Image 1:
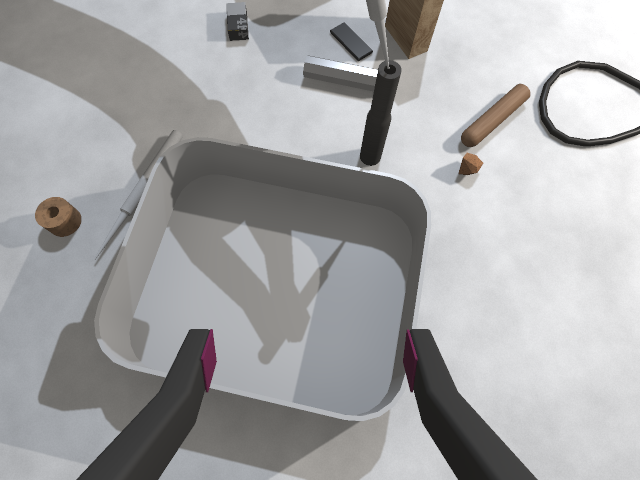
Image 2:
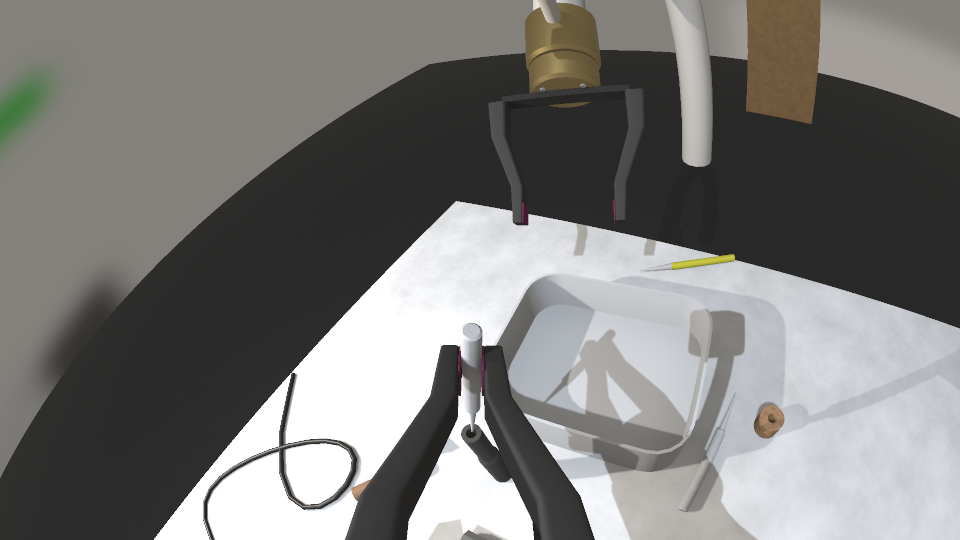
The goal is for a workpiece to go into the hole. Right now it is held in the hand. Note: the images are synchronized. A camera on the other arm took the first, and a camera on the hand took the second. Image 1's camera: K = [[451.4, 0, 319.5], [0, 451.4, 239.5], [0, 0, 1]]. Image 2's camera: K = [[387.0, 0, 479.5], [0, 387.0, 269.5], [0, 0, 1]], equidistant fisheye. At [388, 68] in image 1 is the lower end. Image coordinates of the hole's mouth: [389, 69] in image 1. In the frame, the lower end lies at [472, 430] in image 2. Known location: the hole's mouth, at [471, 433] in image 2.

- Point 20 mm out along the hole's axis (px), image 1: [395, 43]
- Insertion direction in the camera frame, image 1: [-0.01, 0.35, 0.94]
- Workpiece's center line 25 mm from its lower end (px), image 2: [472, 416]
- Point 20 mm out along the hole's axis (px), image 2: [461, 420]
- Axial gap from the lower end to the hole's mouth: 2.0 mm
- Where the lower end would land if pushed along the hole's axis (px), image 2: [473, 432]
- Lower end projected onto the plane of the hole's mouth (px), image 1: [387, 70]

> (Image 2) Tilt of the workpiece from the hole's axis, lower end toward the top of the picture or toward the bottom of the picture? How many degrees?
3 degrees up

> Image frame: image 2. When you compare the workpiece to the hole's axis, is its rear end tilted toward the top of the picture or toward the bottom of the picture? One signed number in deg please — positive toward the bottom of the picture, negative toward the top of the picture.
3

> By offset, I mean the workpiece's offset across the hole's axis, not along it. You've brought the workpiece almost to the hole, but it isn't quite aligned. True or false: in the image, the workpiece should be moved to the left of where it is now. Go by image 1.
False

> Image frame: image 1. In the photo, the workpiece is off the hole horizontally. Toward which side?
The left side

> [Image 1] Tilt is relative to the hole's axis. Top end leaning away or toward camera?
toward
